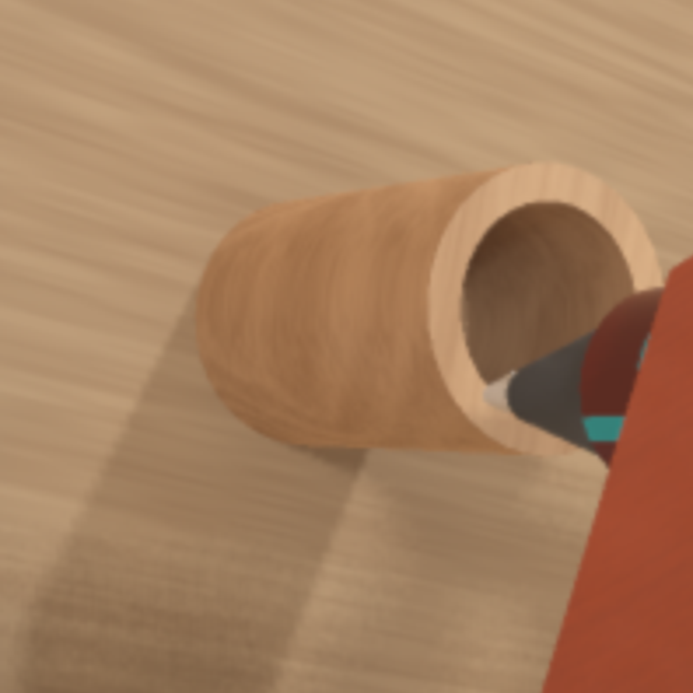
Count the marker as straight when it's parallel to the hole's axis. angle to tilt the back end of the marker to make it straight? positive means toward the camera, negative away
-3°
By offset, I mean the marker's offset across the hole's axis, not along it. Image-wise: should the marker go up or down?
Up
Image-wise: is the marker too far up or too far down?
Too far down
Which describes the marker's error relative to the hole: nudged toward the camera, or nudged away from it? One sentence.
It's nudged toward the camera.
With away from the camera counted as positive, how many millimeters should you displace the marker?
23 mm
